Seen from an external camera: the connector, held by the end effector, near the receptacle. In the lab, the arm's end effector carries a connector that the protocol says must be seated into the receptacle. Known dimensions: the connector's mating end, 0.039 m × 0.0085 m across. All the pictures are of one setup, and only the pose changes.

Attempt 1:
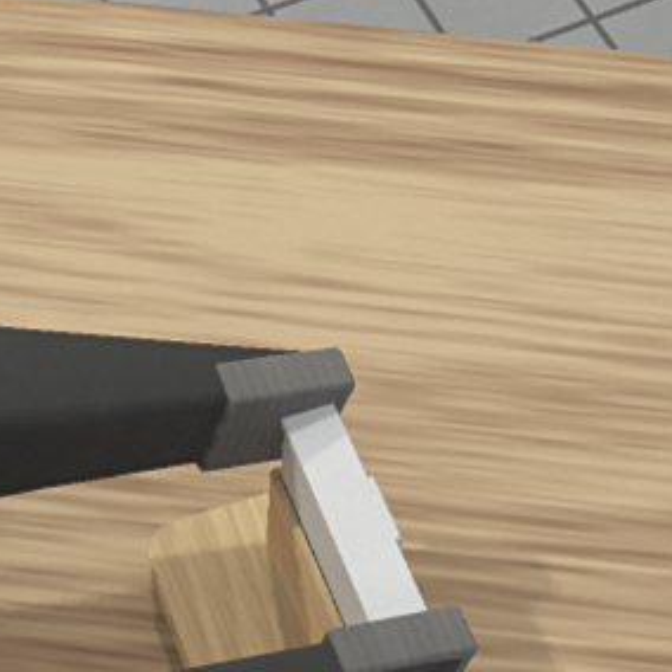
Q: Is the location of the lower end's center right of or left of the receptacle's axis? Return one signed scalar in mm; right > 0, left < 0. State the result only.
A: 0.0

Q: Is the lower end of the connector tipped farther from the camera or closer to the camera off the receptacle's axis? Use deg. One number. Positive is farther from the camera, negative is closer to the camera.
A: 0
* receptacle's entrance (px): (347, 567)

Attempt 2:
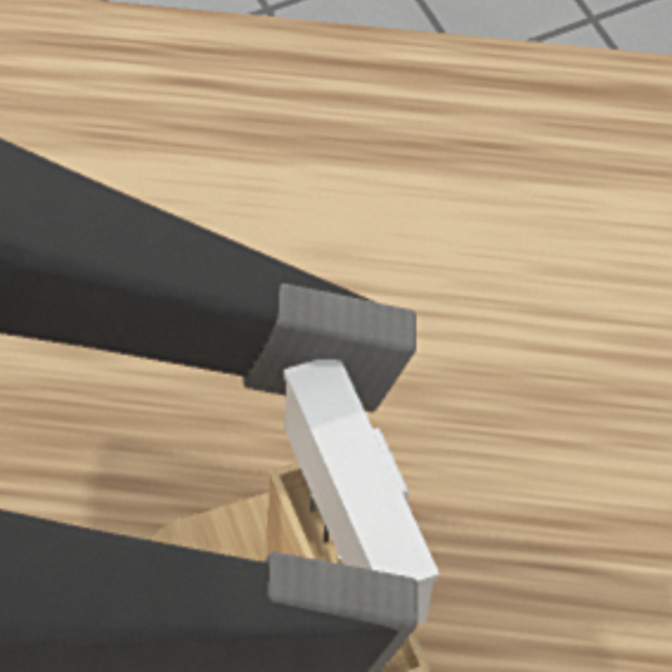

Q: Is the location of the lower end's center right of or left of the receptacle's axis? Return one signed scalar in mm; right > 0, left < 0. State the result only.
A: -0.1

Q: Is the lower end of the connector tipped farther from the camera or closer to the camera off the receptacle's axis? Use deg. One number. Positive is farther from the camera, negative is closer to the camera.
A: 0
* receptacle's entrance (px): (347, 567)

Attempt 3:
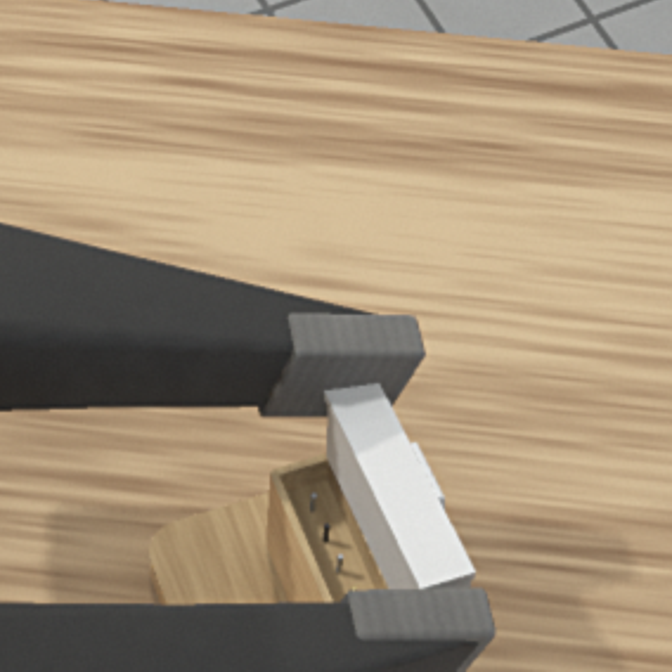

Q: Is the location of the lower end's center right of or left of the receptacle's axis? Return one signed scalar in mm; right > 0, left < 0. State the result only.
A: 6.9

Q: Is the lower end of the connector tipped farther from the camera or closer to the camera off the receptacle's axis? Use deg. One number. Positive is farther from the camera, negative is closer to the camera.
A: -7
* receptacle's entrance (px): (347, 567)

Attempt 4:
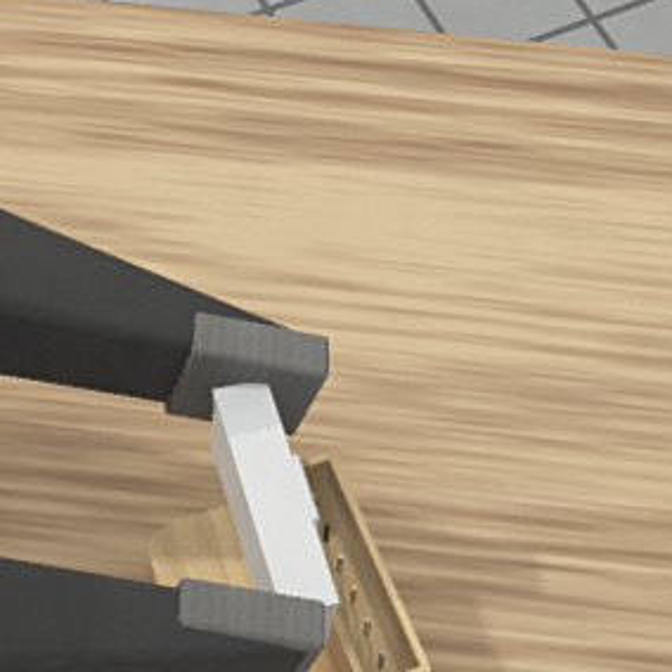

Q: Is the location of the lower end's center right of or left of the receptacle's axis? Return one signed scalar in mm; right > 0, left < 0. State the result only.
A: -13.5

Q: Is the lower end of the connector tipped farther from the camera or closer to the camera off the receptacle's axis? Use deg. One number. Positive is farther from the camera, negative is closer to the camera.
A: 1
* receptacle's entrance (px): (347, 567)

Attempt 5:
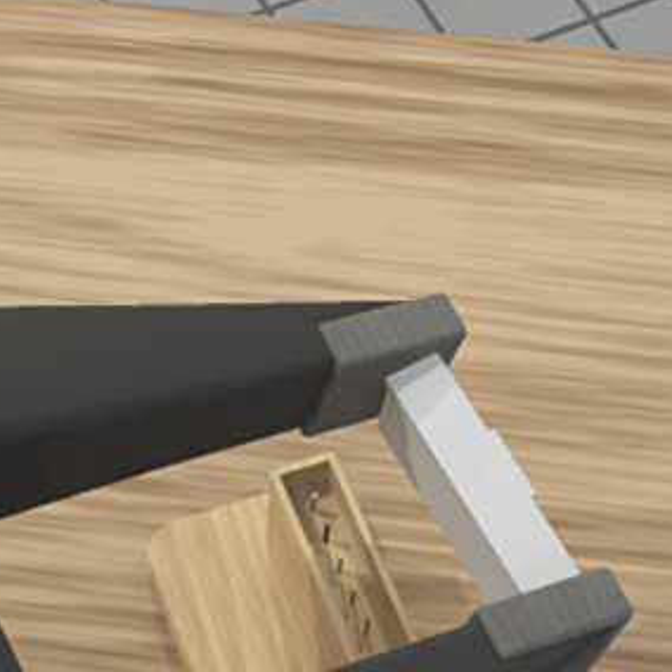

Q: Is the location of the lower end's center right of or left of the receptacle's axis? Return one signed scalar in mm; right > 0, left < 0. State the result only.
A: 17.1

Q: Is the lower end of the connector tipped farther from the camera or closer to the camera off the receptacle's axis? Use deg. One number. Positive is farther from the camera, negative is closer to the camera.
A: 7
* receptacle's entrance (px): (347, 567)

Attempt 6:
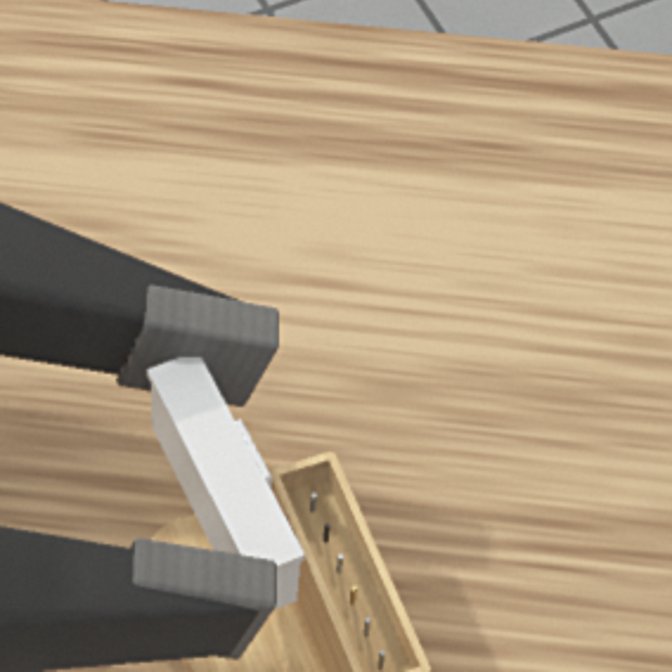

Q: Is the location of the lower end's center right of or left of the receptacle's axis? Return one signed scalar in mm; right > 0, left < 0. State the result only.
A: -21.2

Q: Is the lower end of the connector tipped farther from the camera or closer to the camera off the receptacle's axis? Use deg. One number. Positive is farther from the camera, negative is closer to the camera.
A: 0
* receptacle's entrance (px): (347, 567)

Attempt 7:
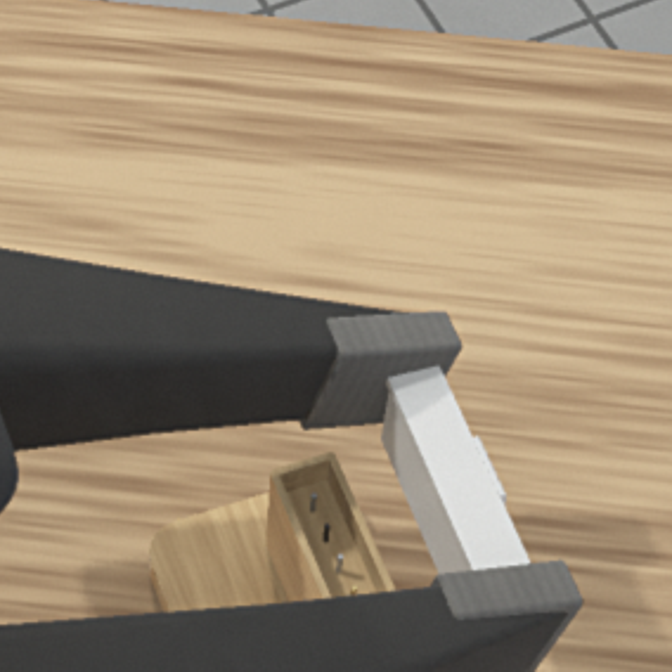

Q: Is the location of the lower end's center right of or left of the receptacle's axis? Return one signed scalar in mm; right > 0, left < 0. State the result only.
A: 14.9

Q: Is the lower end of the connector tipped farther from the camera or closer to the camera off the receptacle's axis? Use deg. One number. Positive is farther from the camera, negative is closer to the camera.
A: -3
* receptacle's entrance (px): (347, 567)

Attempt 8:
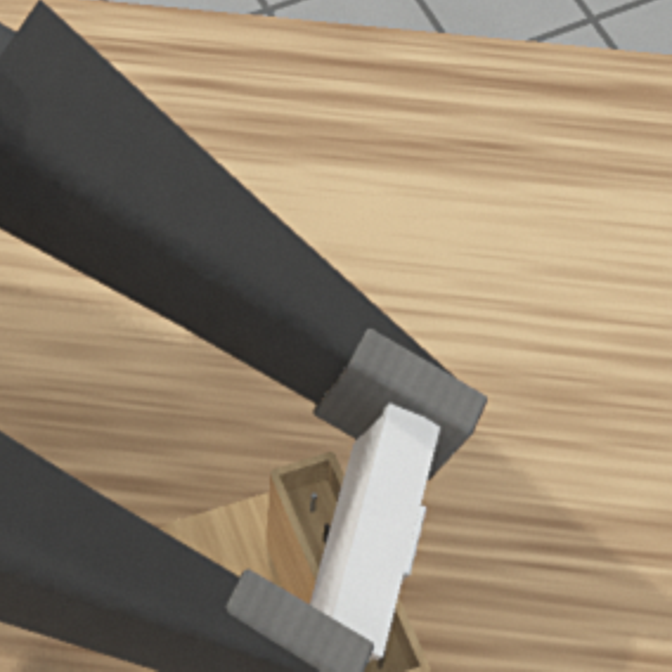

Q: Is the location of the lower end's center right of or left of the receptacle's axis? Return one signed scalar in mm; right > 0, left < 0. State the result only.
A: -0.1

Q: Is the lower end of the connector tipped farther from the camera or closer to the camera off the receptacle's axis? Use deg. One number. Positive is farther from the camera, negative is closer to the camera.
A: 7
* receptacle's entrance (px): (347, 567)
